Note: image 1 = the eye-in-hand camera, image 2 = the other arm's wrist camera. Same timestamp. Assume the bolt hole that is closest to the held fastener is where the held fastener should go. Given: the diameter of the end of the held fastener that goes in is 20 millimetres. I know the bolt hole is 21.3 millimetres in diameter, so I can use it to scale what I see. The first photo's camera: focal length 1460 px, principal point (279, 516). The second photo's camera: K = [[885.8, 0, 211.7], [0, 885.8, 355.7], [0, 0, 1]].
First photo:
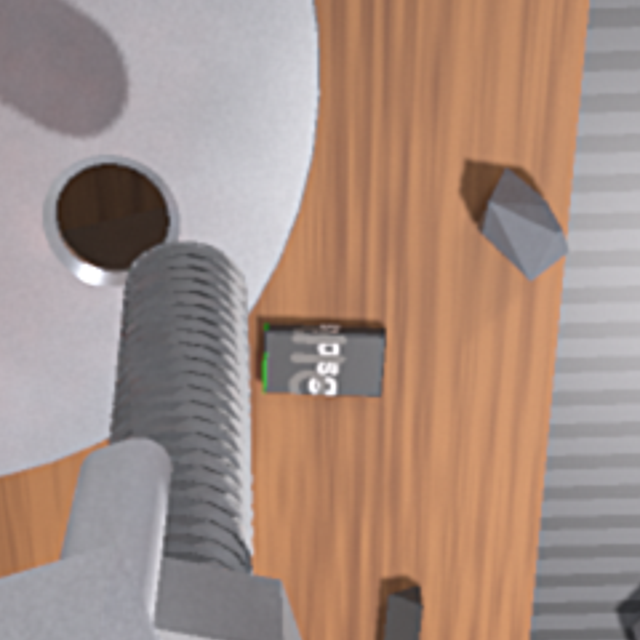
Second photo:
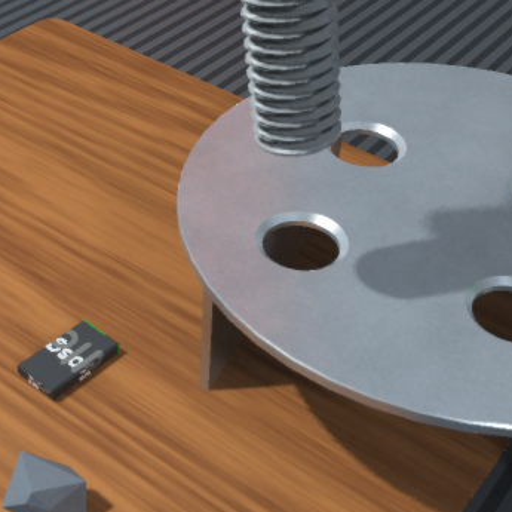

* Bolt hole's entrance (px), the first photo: (111, 222)
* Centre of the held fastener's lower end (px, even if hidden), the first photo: (186, 291)
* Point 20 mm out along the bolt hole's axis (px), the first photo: (100, 264)
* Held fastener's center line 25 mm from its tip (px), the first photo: (182, 389)
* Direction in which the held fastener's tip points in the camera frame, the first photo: [-0.02, -0.68, 0.73]
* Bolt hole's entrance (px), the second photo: (301, 240)
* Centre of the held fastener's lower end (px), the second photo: (297, 136)
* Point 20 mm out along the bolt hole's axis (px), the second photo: (310, 178)
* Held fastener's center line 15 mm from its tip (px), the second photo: (293, 72)
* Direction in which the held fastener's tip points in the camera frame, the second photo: [0.12, 0.75, 0.65]
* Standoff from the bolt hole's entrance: 41.8 mm
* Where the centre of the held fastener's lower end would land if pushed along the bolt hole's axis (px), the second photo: (280, 277)
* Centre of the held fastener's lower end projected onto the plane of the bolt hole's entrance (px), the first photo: (198, 198)

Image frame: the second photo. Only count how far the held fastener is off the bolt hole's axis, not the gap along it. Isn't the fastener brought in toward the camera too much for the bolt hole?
Yes

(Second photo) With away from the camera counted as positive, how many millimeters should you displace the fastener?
16.2 mm

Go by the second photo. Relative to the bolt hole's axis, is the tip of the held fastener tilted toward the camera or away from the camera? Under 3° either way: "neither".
Toward

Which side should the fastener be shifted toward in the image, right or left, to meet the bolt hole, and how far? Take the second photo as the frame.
Right, 4.3 mm

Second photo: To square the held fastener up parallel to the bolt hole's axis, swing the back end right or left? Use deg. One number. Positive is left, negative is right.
-10

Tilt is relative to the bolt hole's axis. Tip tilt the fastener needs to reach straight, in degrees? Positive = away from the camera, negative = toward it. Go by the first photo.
+10°
